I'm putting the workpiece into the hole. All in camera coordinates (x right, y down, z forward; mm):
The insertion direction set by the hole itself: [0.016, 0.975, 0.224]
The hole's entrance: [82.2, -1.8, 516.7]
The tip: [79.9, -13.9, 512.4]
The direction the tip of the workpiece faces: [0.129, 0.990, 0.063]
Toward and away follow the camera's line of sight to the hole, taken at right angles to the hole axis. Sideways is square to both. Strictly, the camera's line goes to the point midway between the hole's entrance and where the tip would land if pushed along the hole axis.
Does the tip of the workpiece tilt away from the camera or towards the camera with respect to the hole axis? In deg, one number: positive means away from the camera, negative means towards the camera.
-8.2
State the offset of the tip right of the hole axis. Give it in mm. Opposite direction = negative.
-1.8
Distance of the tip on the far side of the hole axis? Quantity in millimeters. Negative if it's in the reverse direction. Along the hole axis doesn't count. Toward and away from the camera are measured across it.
-1.9
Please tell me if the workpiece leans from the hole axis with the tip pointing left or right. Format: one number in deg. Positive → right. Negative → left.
7.9
